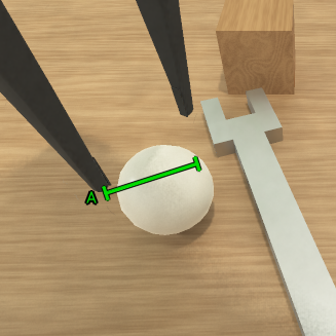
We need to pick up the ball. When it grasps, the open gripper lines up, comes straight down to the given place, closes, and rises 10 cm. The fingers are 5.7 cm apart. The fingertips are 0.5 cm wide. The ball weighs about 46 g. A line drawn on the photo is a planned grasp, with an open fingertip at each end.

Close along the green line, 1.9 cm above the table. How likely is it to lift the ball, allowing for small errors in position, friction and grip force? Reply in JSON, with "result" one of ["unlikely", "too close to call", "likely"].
{"result": "unlikely"}
